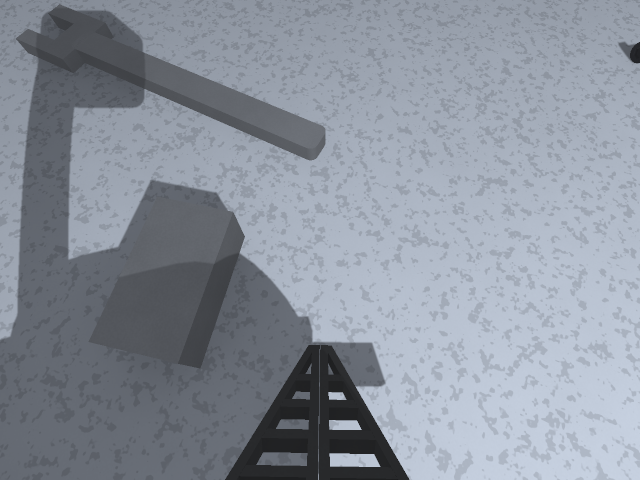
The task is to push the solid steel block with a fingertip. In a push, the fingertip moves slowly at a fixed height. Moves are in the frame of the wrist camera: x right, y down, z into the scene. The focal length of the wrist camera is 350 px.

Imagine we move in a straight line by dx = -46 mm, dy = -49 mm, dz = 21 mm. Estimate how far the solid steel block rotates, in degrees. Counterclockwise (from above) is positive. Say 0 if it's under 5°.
24

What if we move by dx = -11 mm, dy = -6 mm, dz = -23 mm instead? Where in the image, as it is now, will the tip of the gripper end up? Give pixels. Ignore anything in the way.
(287, 355)
